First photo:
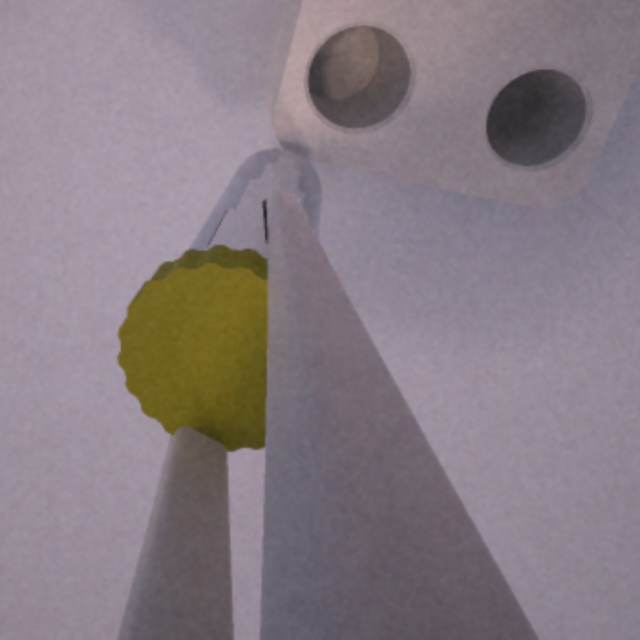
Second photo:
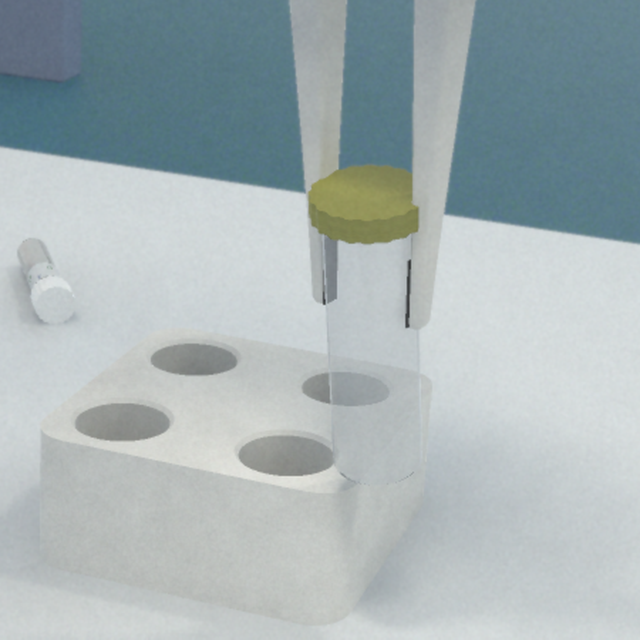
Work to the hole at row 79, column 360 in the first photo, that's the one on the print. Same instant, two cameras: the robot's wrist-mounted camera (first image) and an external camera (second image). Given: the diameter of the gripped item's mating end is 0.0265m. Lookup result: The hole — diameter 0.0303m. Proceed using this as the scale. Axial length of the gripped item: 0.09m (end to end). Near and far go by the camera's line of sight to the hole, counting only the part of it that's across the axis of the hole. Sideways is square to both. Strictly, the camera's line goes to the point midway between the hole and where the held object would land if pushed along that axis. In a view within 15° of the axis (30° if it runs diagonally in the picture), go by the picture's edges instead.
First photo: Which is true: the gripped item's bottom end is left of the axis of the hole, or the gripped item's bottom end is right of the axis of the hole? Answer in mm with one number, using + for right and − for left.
-36.3
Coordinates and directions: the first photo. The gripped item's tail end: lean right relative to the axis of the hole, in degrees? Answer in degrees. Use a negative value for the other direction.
-7
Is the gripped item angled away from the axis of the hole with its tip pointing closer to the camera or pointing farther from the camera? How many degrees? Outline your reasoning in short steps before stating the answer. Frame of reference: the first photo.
Tip at [276, 192]
50 mm back along its center line: [254, 259]
If it were straight, that would be at [295, 276]
The difference has a component of 31.8 px closer to the camera
At about 4.15 px/mm, that's 31.8 / 4.15 = 7.7 mm
Its tail end leans asin(7.7 / 50) = 9° that way, so its tip points farther from the camera
Final answer: farther, 9°
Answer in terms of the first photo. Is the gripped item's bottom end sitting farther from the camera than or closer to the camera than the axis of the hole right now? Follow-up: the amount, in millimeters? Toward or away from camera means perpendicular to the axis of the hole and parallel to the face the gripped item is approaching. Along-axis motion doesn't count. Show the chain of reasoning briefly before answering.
The first photo: tip at [276, 192], hole at [360, 79]
The second photo: tip at [377, 460], hole at [286, 452]
Let g be the gap along the axis, d the offset away from the first photo's camera, and s the offset to the right in the first photo
s ≈ -36.3 mm
In the first photo it looks 4.8 mm out along the axis: 0.29 g + 0.9 d + 0.32 s = 4.8
In the second photo it looks -1.4 mm out along the axis: 0.9 g + 0.17 d + 0.41 s = -1.4
Solving: g = 12.3 mm, d = 14.3 mm
Final answer: farther, 14.3 mm
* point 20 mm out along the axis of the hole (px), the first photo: [376, 94]
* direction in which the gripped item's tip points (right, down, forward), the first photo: [0.16, -0.30, 0.94]
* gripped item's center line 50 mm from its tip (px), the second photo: [372, 317]
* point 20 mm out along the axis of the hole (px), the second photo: [290, 393]
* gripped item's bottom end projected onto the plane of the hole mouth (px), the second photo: [375, 497]
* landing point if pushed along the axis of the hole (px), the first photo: [273, 177]
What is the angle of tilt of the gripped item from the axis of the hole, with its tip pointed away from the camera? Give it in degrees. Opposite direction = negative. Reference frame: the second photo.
+10
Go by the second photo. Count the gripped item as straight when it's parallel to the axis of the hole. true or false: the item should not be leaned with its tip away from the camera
true
